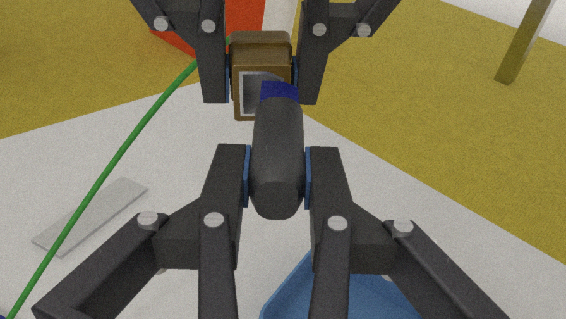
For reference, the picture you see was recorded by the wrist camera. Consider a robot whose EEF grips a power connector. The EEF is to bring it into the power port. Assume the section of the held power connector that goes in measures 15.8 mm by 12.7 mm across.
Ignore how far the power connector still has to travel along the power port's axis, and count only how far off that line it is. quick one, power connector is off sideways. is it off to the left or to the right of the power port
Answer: to the right
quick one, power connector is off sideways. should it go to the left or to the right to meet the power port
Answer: to the left
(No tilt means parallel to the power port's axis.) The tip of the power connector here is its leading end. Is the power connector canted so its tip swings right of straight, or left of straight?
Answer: Right
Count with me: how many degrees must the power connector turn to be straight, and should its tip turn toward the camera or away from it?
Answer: 2 degrees, toward the camera.
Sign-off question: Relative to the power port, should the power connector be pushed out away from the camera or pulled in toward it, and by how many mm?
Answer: In toward the camera, 1.3 mm
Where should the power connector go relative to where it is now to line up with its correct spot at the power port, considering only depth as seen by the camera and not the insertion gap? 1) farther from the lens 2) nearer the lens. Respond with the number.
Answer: 2
